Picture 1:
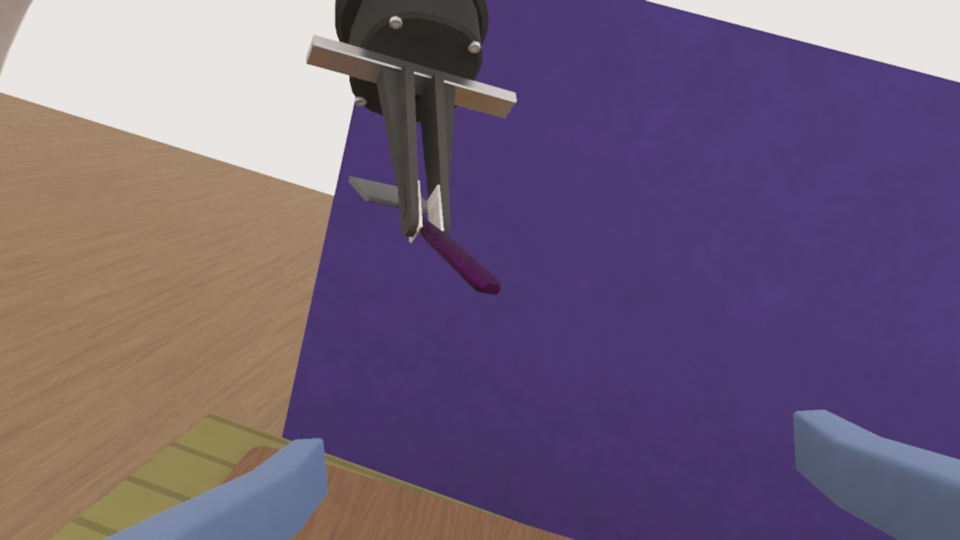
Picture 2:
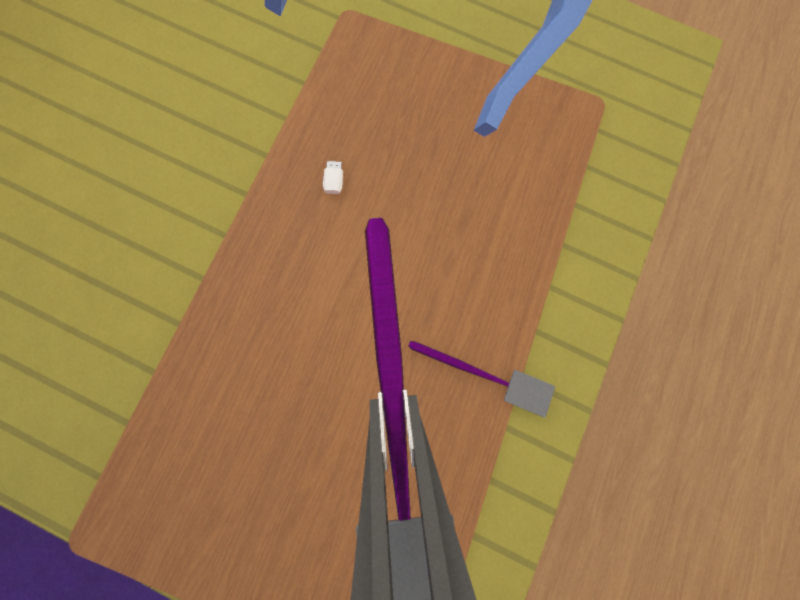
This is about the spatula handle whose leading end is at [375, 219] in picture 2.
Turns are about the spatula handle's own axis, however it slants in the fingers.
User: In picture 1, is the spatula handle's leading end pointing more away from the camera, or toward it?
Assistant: toward
